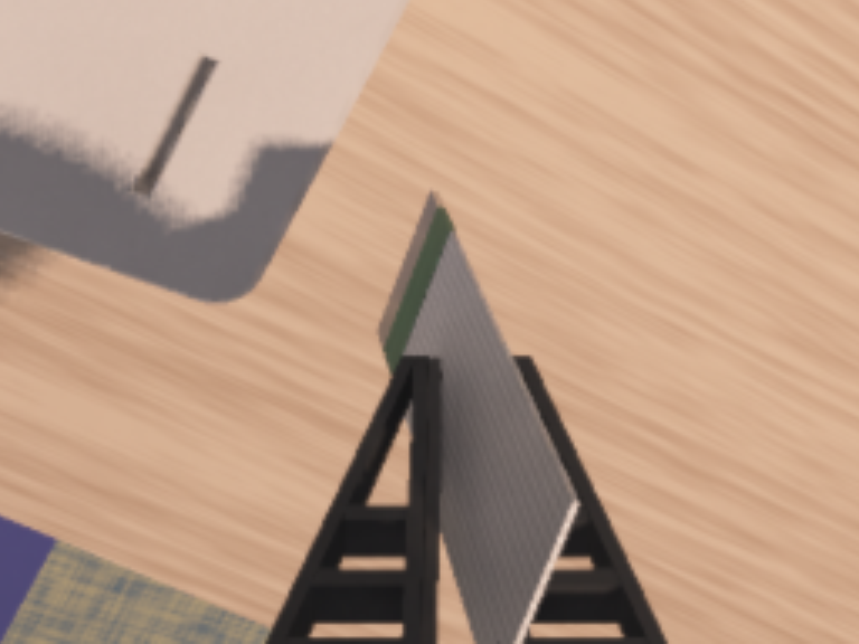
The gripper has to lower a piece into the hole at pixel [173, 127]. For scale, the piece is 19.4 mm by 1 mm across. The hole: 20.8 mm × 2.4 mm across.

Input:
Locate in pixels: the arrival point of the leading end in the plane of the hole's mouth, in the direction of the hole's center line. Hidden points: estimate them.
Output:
(400, 204)

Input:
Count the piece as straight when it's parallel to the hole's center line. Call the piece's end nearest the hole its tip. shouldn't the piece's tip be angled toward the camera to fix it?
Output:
yes

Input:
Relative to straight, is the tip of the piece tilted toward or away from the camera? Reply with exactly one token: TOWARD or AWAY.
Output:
AWAY

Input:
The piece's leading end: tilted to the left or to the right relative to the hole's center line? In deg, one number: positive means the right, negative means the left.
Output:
-7

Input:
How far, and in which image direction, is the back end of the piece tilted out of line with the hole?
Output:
7° to the right

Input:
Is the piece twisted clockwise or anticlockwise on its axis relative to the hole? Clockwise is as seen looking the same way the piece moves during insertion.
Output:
anticlockwise

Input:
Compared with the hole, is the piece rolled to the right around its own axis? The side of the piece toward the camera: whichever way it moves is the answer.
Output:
no

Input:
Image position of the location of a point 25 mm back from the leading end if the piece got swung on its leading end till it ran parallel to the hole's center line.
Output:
(425, 404)

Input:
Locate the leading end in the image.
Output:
(407, 261)

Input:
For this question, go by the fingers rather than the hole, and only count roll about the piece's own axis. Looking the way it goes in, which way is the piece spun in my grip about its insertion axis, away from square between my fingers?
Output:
Clockwise

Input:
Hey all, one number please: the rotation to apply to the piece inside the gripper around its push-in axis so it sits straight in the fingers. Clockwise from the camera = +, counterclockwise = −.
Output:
-21°

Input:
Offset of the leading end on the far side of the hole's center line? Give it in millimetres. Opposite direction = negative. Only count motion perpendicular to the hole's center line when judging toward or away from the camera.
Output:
11.8

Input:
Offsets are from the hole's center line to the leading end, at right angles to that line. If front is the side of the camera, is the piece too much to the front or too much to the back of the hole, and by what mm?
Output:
Too much to the back, 11.8 mm.

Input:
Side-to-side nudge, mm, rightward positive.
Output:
-28.8 mm

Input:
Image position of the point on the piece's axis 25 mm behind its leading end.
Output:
(454, 386)
